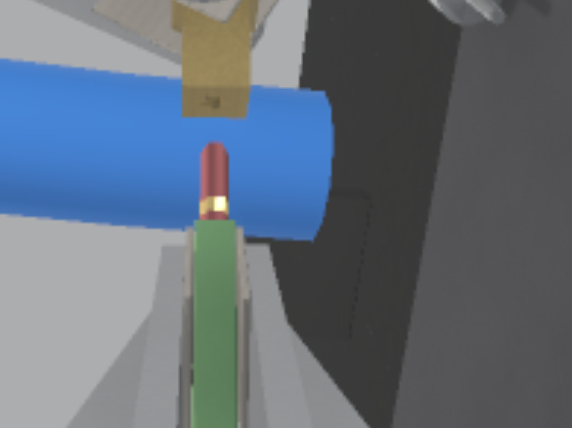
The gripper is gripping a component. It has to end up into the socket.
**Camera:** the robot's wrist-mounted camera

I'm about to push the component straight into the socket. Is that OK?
Yes. It's lined up and straight, so guide it straight in.
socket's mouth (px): (215,102)
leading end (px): (214,144)
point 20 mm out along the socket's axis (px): (214,240)
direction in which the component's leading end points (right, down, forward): [0.02, -0.93, 0.38]
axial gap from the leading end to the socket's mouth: 0.64 cm
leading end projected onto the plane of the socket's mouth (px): (215,102)
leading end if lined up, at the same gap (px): (214,144)
